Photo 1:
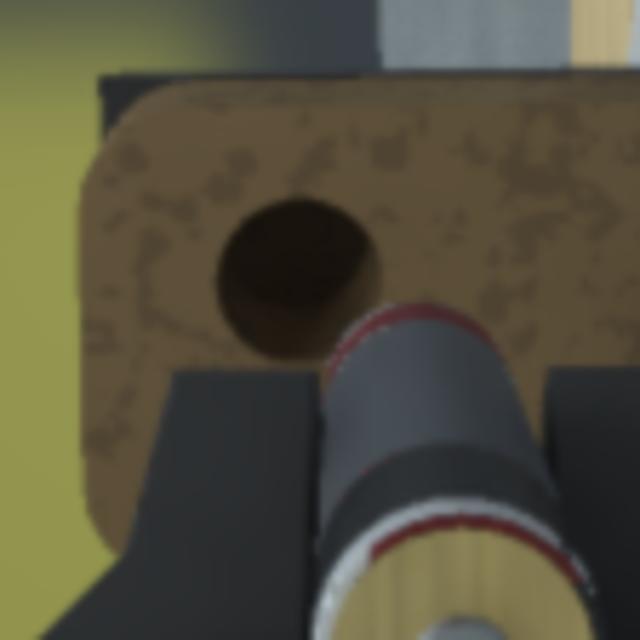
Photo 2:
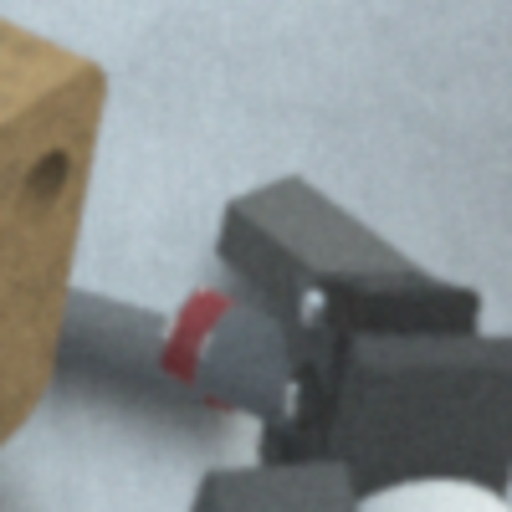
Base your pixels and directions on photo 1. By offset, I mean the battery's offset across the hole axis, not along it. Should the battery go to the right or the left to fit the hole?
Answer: It should go to the left.

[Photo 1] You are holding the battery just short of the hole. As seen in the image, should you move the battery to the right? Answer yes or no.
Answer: No

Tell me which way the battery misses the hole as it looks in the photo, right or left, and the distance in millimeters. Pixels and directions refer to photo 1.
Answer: Right, 8.4 millimeters

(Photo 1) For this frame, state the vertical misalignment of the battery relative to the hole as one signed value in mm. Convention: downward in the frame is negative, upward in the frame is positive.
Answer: -2.9 mm

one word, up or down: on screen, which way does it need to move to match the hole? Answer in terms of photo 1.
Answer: up

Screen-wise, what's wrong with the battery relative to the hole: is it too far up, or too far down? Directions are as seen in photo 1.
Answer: It's too far down on the screen.

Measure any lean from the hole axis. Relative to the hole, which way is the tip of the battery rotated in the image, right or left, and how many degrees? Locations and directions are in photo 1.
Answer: Right, 2.5 degrees
